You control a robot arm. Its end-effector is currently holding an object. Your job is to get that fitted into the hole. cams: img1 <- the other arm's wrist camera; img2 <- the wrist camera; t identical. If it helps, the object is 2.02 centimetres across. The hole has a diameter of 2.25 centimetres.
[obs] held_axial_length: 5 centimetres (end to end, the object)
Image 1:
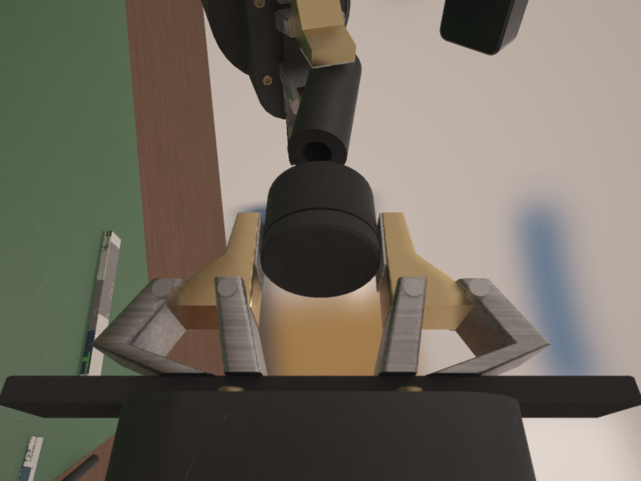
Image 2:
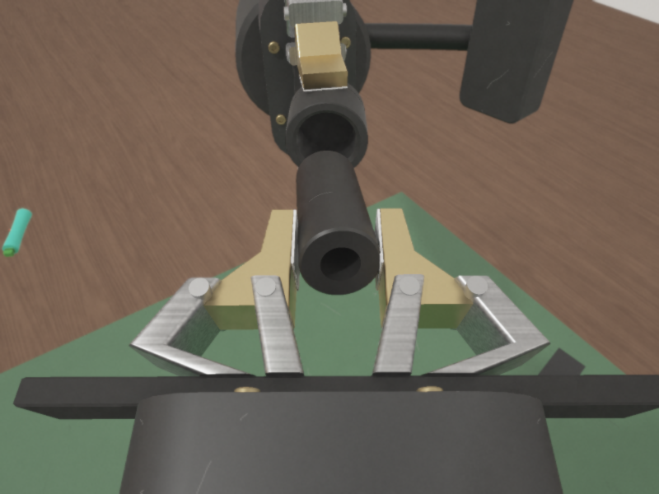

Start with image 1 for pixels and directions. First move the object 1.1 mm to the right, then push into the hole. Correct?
Not yet. Swing the object's tail end 8.8 degrees to the left and 5.2 degrees further from the camera, pivoting on its leading end. Then make that move, and push it straight in.
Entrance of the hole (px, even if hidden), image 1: (320,201)
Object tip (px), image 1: (317,153)
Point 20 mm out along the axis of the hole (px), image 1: (320,159)
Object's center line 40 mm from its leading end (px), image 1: (333,82)
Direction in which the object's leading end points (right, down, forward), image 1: [-0.15, 0.80, -0.58]
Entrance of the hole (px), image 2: (326,142)
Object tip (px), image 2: (325,179)
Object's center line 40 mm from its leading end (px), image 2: (336,243)
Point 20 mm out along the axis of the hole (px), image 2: (325,171)
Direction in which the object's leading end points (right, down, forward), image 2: [-0.08, -0.54, 0.84]
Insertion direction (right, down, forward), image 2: [0.01, -0.67, 0.74]
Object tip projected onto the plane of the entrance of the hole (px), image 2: (326,145)
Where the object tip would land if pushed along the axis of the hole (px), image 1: (316,201)
